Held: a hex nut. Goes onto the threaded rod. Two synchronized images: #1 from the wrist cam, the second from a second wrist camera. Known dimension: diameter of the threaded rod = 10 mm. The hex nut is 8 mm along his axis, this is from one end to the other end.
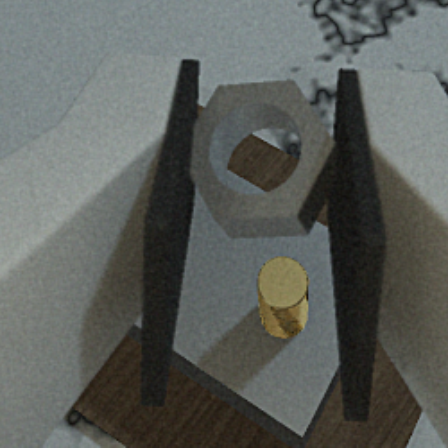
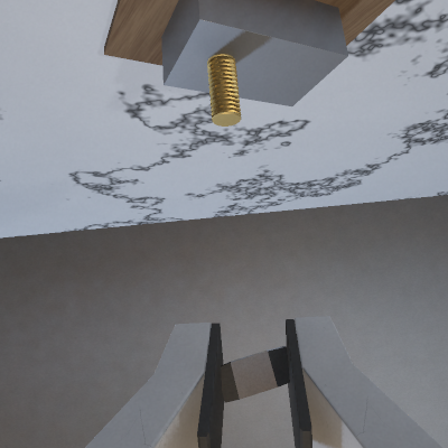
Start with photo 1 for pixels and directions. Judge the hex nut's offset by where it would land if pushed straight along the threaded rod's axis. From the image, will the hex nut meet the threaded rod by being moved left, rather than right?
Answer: No
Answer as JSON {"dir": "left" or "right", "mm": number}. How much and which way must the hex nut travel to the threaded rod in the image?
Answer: {"dir": "right", "mm": 1}
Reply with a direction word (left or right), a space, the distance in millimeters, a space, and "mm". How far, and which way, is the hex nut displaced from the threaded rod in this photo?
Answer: left 1 mm
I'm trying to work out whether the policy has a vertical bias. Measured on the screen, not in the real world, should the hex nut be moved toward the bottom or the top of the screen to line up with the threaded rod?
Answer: Top
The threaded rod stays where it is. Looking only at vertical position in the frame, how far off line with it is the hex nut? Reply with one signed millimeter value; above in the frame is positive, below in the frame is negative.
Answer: -7 mm
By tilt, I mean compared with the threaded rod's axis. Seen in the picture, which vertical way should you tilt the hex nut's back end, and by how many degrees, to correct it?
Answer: Up, 3.8°
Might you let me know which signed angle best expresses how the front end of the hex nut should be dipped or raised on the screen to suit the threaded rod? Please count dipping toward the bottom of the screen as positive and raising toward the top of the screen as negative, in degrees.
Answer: +3.8°
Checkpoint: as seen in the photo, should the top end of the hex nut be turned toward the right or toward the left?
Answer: right
